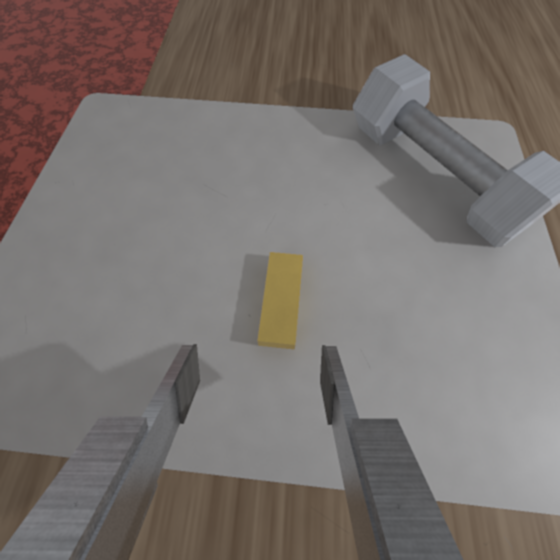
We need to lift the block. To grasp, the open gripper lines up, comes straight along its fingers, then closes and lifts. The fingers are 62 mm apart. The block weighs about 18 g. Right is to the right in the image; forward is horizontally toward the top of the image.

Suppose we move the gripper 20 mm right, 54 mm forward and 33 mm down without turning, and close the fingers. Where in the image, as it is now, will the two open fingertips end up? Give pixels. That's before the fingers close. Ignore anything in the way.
(248, 291) and (340, 292)

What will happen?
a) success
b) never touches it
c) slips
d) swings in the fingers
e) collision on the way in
a

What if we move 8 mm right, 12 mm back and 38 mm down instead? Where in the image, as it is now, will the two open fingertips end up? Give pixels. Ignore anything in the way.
(224, 395) and (327, 396)

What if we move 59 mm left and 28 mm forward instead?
(96, 310) and (209, 311)

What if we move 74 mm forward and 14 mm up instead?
(207, 226) and (316, 227)
